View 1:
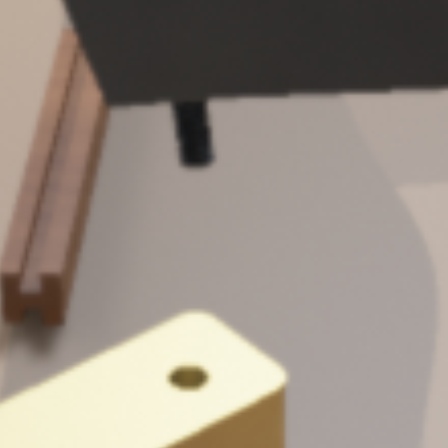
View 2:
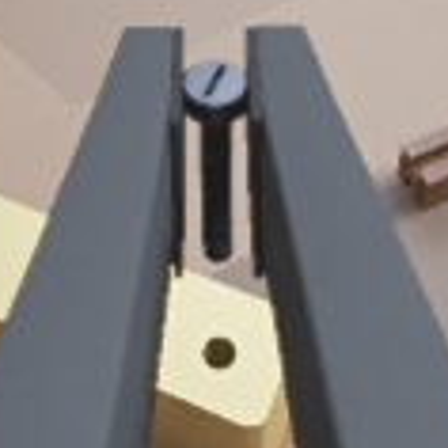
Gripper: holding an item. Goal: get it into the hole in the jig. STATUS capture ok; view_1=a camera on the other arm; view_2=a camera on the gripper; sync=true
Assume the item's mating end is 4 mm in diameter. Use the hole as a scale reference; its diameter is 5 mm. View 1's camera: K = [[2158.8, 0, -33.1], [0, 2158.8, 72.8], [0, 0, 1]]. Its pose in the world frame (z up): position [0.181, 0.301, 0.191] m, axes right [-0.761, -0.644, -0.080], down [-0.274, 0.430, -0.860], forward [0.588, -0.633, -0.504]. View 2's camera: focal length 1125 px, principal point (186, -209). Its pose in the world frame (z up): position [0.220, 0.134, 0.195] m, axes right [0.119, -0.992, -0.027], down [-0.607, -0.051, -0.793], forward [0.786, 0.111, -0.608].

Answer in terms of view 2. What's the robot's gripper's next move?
Tilt the item's rear end 7° toward the viewer, pivoting on its tip. Move the item 0.20 cm away from the viewer. Then guide it straight in.
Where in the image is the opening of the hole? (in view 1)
(188, 377)
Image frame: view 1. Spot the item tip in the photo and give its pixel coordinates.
(197, 161)
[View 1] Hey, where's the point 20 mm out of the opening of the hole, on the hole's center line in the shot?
(183, 234)
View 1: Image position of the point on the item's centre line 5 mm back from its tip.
(191, 120)
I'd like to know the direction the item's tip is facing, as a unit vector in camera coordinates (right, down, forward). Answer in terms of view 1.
[0.18, 0.88, 0.44]
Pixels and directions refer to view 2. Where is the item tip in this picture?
(218, 250)
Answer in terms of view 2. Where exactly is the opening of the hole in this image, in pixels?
(219, 353)
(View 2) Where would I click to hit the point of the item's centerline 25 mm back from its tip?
(215, 107)
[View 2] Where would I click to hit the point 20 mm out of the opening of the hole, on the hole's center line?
(218, 278)
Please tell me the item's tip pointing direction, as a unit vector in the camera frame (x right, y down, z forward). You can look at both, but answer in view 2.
[0.03, 0.86, 0.51]
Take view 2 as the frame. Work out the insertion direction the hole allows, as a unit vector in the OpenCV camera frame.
[0.03, 0.79, 0.61]
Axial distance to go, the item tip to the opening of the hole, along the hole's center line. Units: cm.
3.01 cm
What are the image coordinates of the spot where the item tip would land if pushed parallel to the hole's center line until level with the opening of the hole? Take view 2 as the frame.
(220, 367)
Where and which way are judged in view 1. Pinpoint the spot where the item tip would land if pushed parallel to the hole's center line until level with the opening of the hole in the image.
(204, 382)
